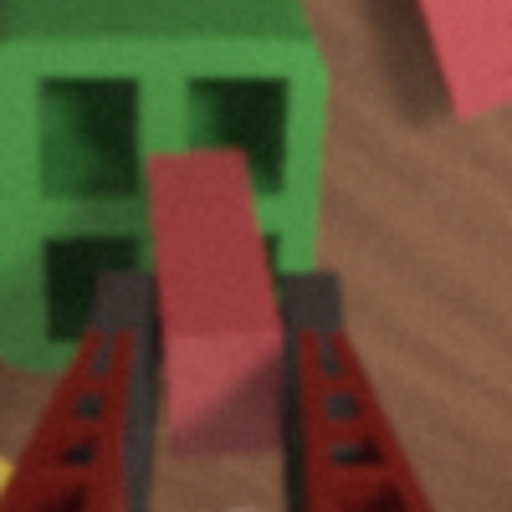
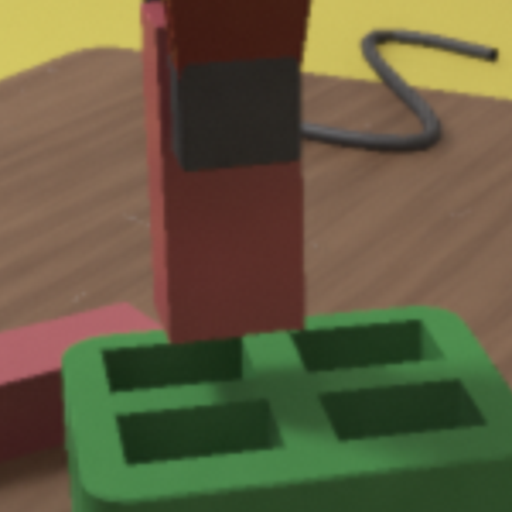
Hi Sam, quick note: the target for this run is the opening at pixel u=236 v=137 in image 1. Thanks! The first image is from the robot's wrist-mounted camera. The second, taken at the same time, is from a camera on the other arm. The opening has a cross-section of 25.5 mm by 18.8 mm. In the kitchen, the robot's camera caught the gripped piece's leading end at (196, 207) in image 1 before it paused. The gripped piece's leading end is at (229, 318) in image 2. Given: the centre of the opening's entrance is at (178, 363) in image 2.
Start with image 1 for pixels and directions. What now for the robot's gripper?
Roll the gripped piece 2° clockwise, as seen from its rear end. Shift the gripped piece 9 mm right and 7 mm to the near side. Then guide it straight in.
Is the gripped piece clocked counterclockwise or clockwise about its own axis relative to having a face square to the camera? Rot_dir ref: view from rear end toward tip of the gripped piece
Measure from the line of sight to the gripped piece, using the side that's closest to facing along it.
clockwise
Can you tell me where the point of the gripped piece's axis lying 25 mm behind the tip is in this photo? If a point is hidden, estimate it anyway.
(208, 286)
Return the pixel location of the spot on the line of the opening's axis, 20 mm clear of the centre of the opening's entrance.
(248, 192)
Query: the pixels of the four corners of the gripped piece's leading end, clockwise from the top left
(148, 153), (241, 149), (242, 257), (153, 262)
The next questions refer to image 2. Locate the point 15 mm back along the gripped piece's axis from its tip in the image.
(226, 236)
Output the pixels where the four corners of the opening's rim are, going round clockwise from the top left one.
(100, 349), (241, 336), (258, 378), (110, 393)
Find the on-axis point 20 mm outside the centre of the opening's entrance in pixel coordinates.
(173, 257)
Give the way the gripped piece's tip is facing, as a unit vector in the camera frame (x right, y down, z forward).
[-0.03, 0.94, 0.35]
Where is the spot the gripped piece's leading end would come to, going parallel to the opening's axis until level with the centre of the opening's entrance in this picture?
(231, 377)
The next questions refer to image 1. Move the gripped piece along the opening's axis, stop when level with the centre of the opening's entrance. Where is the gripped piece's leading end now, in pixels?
(192, 176)
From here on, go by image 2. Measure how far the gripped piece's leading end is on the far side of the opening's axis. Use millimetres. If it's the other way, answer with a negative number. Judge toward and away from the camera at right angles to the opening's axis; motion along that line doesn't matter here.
-7
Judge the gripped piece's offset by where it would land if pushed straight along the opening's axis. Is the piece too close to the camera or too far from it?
Too close
